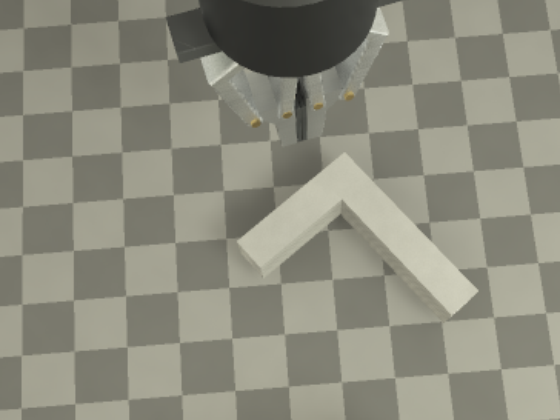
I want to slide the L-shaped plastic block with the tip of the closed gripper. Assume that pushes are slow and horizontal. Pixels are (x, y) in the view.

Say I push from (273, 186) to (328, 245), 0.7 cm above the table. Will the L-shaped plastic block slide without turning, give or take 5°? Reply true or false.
false
